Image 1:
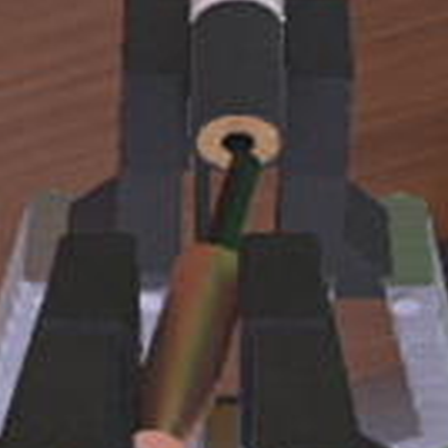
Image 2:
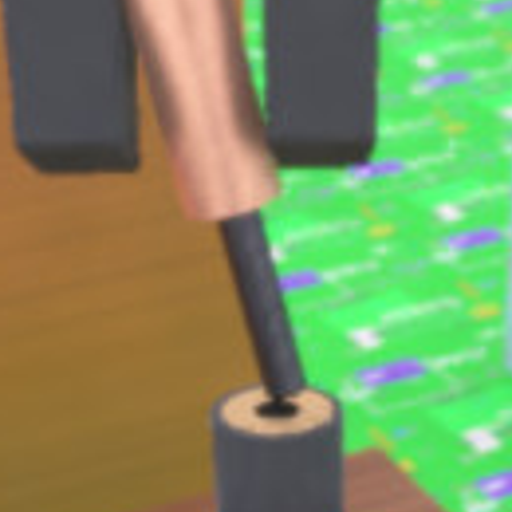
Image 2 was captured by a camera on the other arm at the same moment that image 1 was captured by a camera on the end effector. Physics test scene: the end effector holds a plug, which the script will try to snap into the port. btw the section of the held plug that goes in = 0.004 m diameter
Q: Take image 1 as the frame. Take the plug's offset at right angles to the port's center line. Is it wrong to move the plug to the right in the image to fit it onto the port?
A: Yes

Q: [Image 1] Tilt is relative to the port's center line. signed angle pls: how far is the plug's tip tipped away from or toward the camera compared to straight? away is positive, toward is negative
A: +4°

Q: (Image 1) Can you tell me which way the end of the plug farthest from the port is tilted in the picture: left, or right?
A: Left
